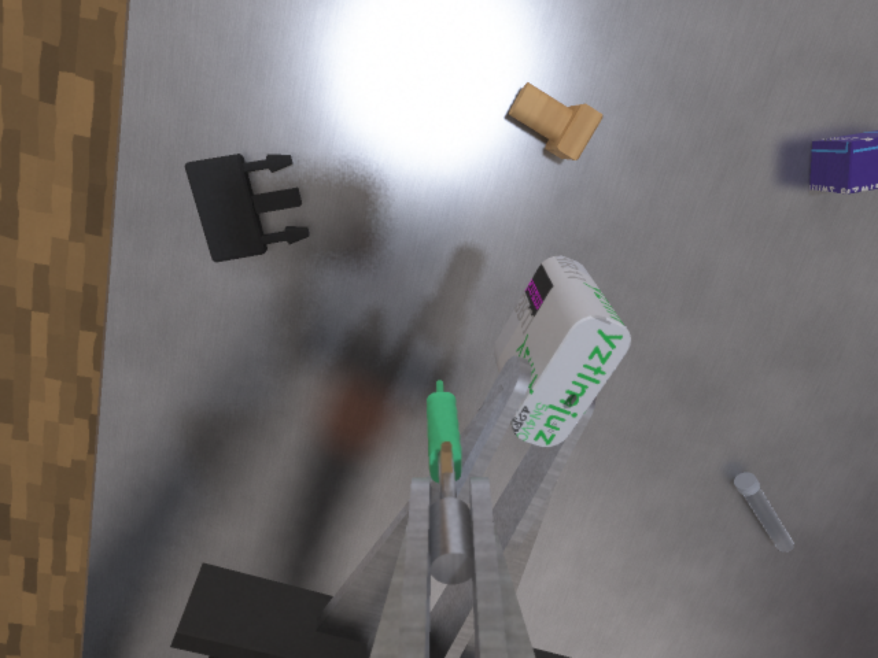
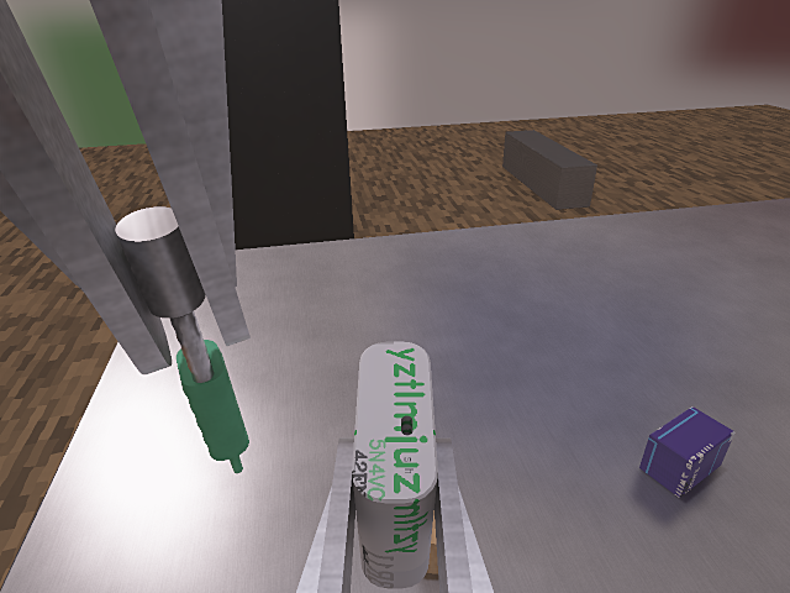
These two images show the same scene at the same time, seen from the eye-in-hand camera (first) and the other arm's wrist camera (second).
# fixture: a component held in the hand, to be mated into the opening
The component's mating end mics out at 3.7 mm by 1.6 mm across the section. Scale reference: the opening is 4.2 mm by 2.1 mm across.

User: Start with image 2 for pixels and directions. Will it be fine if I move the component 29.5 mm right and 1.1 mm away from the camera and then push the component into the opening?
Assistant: Not yet. Roll the component 26° clockwise, as seen from its rear end. Then make that move, and slide it straight in.
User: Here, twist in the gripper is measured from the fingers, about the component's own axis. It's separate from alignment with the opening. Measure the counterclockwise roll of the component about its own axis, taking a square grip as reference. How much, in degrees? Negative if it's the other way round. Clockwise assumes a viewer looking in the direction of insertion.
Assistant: 0
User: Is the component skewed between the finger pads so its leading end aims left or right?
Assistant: Left
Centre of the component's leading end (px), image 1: [439, 386]
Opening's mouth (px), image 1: [570, 401]
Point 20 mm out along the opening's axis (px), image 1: [595, 461]
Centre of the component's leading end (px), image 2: [236, 464]
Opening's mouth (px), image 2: [407, 425]
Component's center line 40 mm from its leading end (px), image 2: [168, 276]
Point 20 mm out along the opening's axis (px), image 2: [409, 347]
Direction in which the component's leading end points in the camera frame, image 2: [0.00, 0.76, 0.65]
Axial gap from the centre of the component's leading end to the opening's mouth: 0.2 mm
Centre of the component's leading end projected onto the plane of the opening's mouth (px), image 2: [237, 465]
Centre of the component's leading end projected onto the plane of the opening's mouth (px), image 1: [439, 386]
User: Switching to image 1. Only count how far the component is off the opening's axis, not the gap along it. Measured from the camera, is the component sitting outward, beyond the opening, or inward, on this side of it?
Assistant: Inward
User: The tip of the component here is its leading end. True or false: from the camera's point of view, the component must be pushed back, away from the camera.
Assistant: True
